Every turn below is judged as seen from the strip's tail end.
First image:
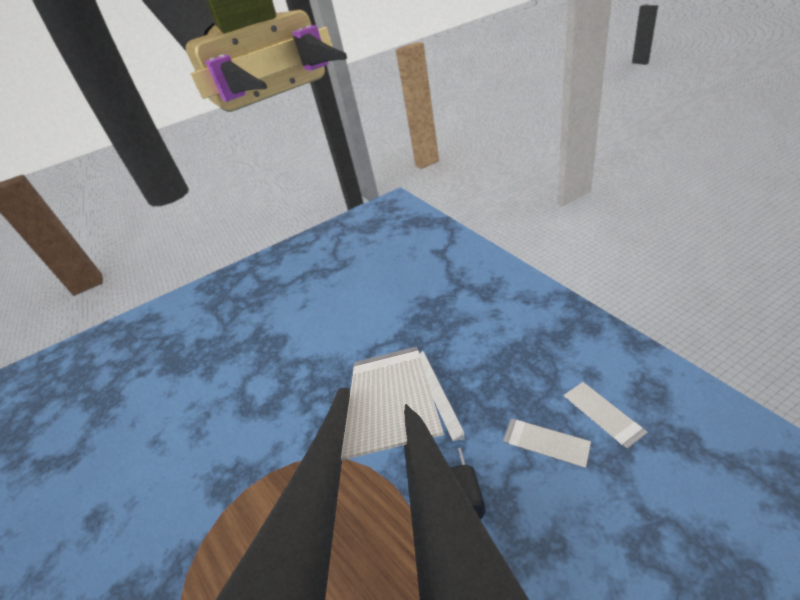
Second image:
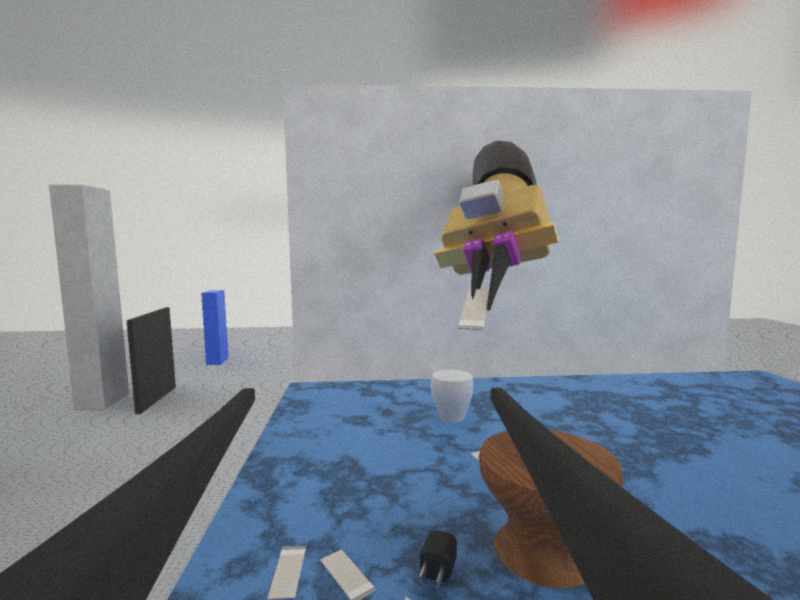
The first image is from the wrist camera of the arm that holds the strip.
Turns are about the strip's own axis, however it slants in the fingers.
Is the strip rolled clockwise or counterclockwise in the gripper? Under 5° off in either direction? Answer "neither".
Counterclockwise
